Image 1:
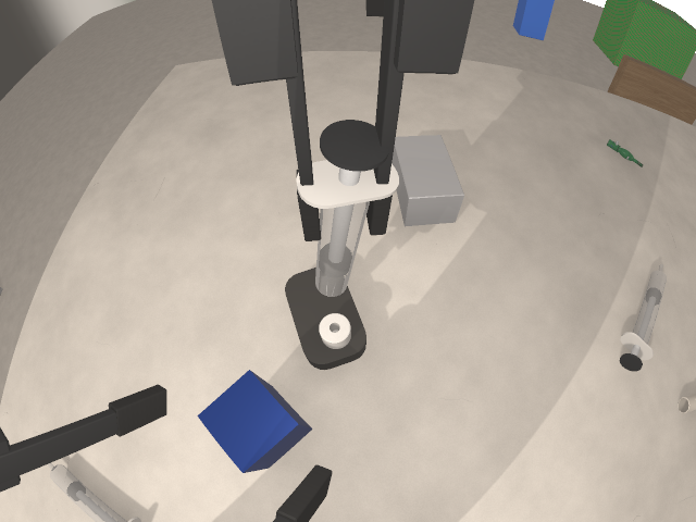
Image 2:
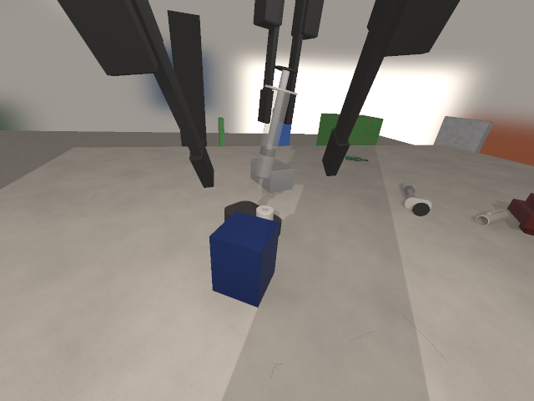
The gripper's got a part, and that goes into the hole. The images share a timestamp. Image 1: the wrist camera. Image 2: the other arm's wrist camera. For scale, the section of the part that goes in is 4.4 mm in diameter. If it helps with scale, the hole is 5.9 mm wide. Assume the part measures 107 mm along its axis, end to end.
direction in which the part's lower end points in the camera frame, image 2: [-0.22, 0.88, 0.42]
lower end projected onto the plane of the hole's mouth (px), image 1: (332, 306)

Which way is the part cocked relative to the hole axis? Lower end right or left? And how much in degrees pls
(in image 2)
left, 9°

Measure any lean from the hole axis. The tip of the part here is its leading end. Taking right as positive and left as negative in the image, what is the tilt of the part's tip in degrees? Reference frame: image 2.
-9°
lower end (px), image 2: (259, 189)

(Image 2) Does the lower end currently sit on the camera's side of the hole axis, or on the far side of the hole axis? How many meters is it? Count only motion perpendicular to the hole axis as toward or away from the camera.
far side, 0.0110 m

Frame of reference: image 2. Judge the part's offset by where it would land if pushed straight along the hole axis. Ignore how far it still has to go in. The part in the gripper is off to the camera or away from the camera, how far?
Away from the camera, 11.0 mm.
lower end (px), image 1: (329, 293)
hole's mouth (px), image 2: (265, 209)

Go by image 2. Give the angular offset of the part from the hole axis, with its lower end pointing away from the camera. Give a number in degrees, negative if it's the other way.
-1

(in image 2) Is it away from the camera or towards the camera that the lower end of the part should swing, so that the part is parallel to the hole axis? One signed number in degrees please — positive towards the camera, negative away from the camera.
-1
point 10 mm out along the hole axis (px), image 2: (265, 200)
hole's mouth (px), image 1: (334, 327)
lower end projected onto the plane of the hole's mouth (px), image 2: (258, 203)
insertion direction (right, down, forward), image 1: [0.06, 0.48, 0.87]
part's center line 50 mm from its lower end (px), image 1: (337, 246)
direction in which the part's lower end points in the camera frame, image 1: [-0.09, 0.44, 0.89]

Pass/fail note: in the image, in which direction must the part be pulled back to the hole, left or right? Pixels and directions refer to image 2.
Right

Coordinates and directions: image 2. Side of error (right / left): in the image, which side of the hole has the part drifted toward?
Left
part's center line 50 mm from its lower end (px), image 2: (270, 139)
